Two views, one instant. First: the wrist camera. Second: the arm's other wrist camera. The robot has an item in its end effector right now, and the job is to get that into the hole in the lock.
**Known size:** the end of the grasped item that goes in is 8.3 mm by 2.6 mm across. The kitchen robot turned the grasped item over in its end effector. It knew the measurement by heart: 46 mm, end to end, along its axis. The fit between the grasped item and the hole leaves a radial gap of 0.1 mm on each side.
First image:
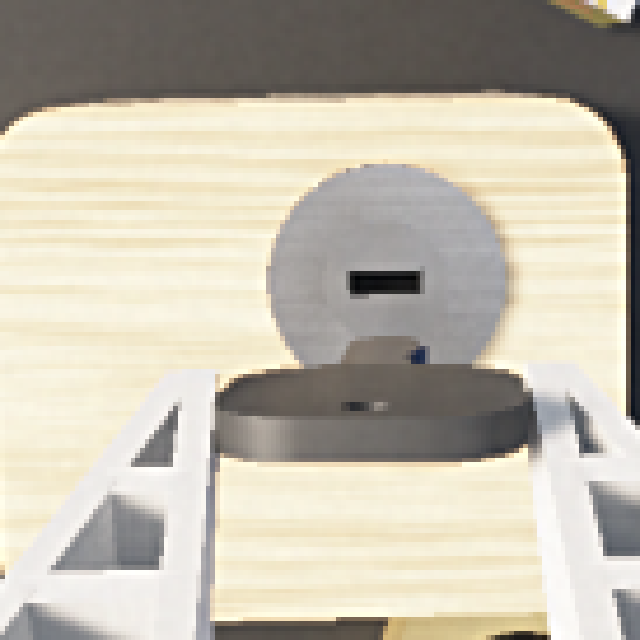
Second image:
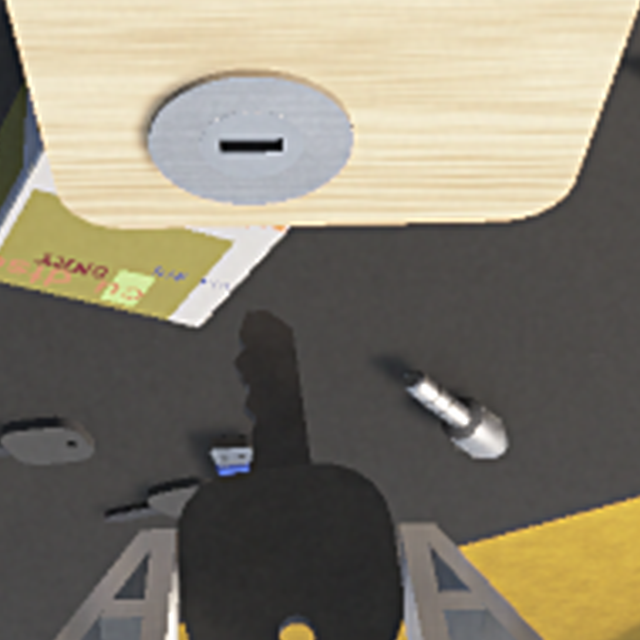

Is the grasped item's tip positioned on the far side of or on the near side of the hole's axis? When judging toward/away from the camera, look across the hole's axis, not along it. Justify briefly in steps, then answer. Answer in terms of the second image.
Tip at (256, 315), hole at (251, 145)
Gap along the axis ≈ 28.3 mm
Pushed straight in, it lands at (252, 130)
Its miss has a component of 15.2 px to the near side
Scale that way ≈ 4.7 px/mm
Offset = 15.2 / 4.7 = 3.2 mm
=> near side
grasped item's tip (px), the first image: (394, 348)
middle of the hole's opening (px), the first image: (385, 282)
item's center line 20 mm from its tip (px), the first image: (382, 382)
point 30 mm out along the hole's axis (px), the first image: (396, 319)
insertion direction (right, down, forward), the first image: [-0.01, -0.11, 0.99]
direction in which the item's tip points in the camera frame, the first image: [0.08, -0.11, 0.99]
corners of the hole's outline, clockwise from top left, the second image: (219, 139), (282, 138), (282, 151), (220, 153)
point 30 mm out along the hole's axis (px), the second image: (255, 340)
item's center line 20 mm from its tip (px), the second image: (275, 463)
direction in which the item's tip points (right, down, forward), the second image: [-0.11, -0.91, 0.39]
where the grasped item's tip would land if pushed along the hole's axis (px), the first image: (384, 310)
